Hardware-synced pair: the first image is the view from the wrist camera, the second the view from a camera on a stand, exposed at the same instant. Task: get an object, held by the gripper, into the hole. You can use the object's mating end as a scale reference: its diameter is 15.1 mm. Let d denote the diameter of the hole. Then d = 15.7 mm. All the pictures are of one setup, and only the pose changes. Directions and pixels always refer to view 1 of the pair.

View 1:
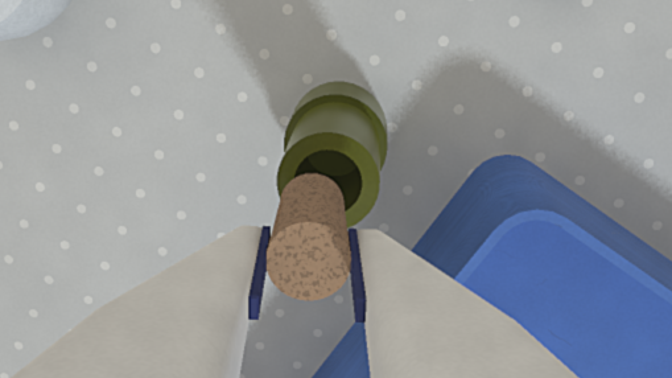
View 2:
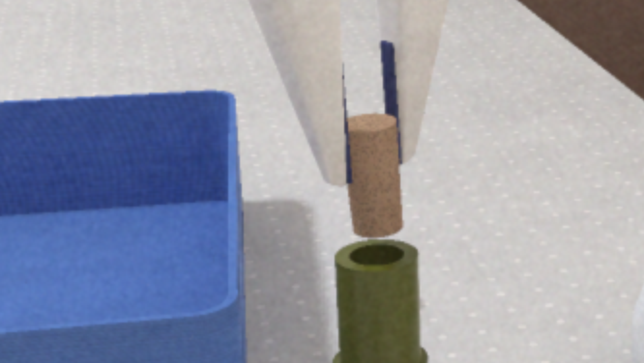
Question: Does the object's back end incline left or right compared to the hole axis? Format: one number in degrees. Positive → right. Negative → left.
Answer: 3

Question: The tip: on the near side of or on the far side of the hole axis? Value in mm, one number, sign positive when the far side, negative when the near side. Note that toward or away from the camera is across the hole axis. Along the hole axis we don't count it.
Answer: 4

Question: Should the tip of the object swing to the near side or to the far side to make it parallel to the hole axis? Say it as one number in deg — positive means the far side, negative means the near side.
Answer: 1

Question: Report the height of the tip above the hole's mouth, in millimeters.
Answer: 6 mm

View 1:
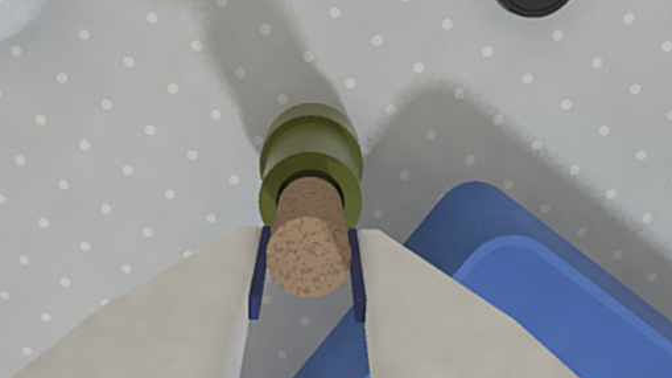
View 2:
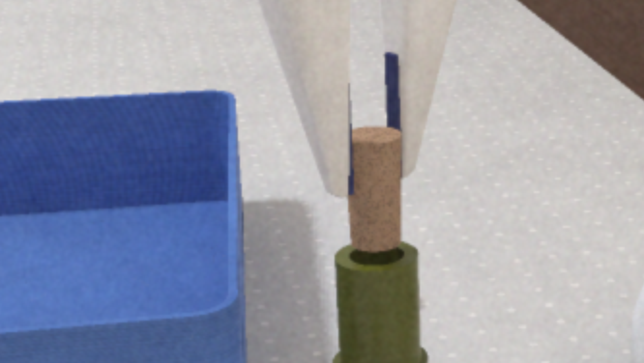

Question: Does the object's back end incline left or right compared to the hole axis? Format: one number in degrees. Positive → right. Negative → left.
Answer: 0

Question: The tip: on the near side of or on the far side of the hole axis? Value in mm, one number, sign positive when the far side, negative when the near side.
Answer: 0

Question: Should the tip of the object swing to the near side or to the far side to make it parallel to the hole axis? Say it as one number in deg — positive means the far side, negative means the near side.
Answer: 0

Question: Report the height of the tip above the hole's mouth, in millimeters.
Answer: 4 mm

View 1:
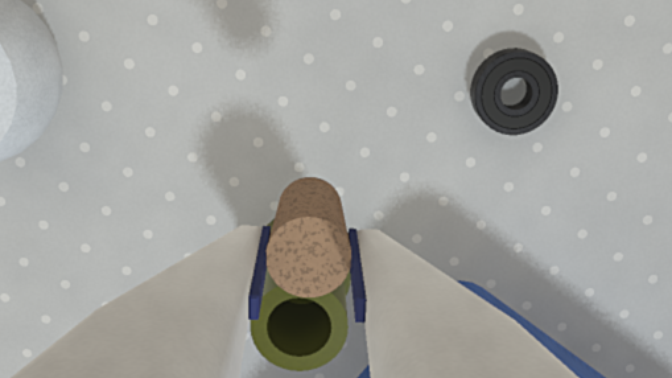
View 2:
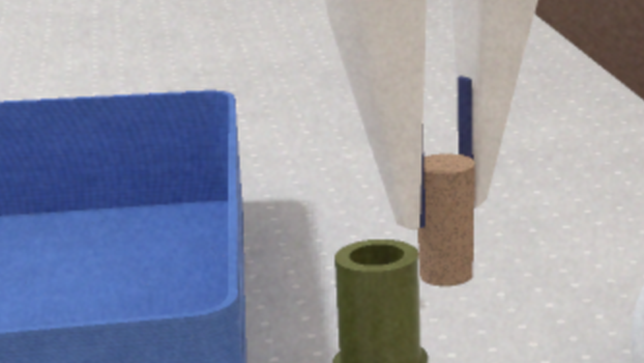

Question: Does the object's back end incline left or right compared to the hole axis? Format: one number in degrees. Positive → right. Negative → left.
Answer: 0

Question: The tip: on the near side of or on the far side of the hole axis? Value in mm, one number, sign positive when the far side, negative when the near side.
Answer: -31

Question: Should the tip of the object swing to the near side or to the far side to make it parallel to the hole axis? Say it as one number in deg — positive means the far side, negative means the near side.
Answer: 0

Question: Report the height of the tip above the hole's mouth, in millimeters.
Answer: 3 mm

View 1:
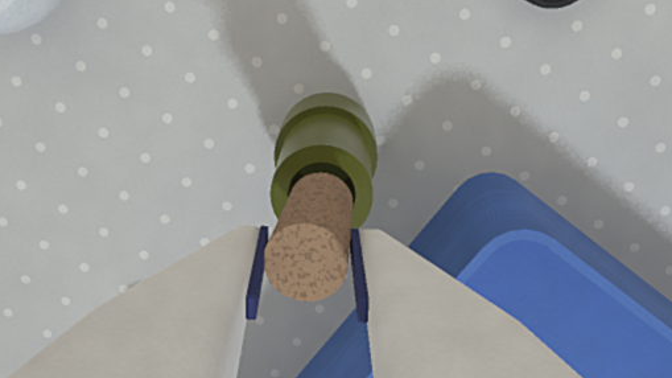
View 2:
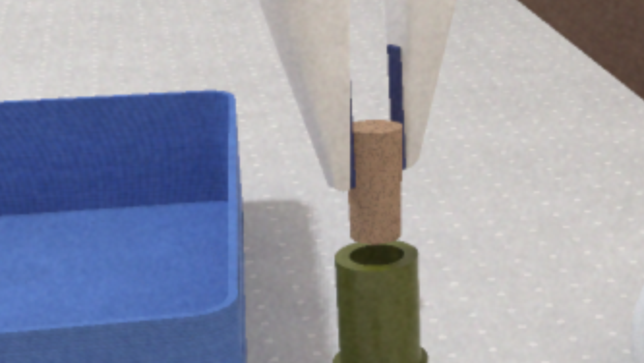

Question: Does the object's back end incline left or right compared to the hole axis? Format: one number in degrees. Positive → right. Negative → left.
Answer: -3

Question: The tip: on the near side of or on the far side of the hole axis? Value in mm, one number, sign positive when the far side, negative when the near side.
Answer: 0

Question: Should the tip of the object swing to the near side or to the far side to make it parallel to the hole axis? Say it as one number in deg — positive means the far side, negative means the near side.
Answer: 3

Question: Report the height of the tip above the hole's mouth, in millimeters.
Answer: 6 mm
